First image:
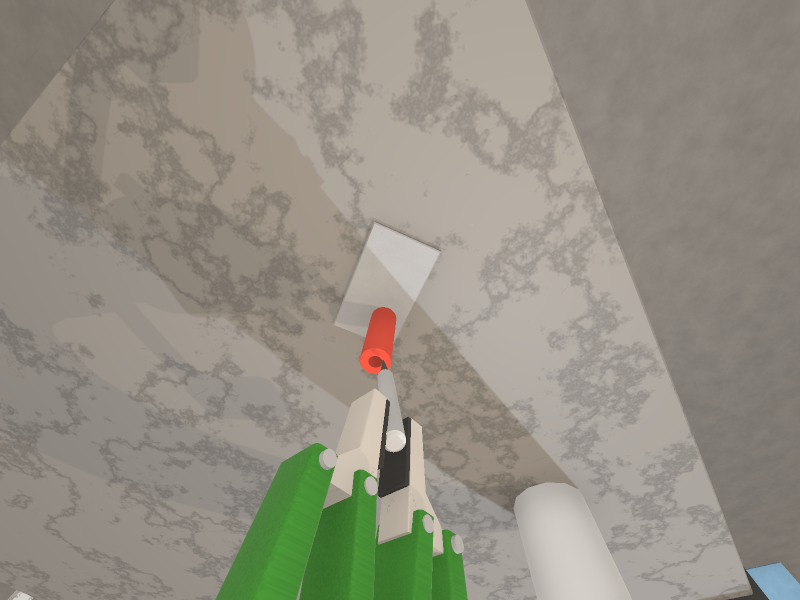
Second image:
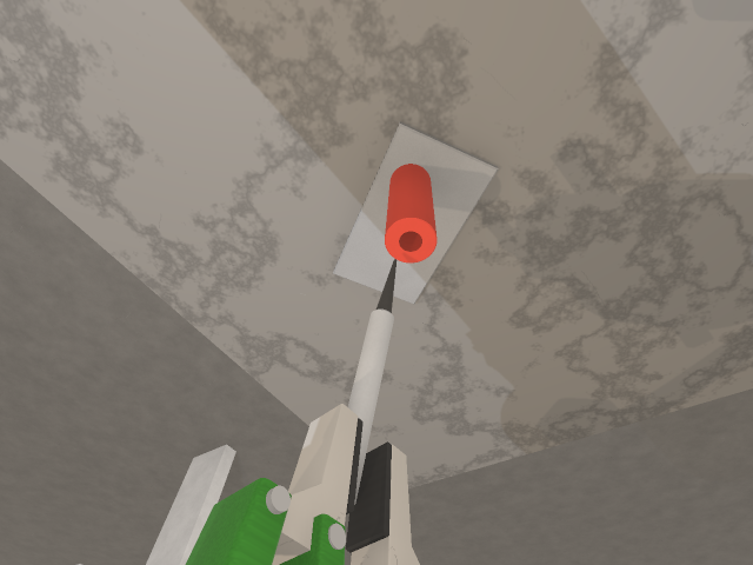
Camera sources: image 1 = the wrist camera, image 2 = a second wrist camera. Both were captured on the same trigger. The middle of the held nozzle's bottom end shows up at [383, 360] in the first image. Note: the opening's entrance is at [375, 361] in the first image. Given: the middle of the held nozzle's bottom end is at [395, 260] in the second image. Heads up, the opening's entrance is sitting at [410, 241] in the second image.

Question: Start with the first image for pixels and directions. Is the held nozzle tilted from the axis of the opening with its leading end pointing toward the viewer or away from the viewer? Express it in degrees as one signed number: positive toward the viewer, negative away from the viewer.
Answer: -19.0
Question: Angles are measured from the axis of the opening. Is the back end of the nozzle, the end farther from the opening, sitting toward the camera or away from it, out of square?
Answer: Toward the camera
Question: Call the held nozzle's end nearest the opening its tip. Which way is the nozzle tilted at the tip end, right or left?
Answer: Left
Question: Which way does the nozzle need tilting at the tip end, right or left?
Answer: Right
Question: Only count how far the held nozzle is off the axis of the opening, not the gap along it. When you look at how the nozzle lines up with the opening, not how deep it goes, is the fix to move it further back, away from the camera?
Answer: Yes
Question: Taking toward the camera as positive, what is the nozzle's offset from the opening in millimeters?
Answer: 6 mm
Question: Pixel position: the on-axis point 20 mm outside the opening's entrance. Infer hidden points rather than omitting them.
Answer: [371, 383]
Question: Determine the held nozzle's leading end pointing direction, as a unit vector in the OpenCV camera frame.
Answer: [-0.10, -0.14, 0.99]
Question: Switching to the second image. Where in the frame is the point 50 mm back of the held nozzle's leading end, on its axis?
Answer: [366, 384]
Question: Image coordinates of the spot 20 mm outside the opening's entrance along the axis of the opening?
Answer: [410, 271]
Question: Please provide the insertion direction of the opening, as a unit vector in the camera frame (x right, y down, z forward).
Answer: [0.06, -0.58, 0.81]
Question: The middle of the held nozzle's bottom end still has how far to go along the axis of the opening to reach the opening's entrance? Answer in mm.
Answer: 5 mm
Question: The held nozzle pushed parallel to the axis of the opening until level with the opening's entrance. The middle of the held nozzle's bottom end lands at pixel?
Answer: [395, 252]
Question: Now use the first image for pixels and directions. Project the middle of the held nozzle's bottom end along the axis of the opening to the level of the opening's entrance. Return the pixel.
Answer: [384, 355]
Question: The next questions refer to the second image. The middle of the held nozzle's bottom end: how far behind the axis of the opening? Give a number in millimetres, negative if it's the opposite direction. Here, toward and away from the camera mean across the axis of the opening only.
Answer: 5
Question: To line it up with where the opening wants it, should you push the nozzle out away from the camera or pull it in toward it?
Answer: Pull in
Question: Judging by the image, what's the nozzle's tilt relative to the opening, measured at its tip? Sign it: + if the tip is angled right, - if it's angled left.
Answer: 8.4°
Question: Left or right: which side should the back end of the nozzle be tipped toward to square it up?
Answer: Right
